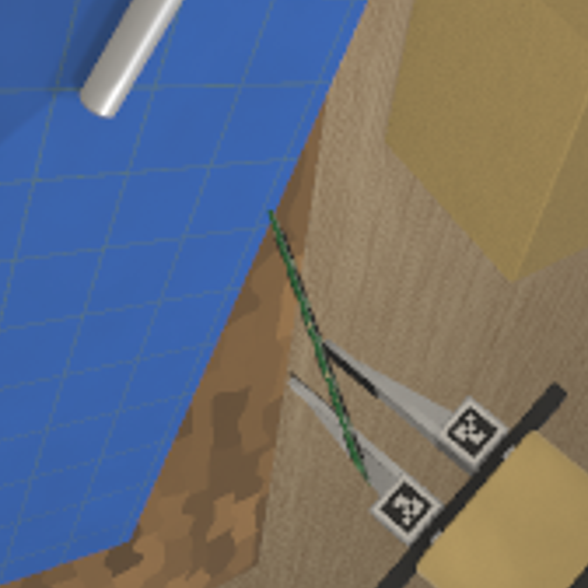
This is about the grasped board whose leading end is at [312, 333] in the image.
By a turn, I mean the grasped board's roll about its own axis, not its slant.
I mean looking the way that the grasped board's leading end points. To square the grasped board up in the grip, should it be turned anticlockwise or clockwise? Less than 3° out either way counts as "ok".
clockwise
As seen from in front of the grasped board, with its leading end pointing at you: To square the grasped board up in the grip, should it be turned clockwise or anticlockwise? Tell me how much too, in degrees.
30° anticlockwise
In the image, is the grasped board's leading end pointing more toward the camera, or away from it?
toward
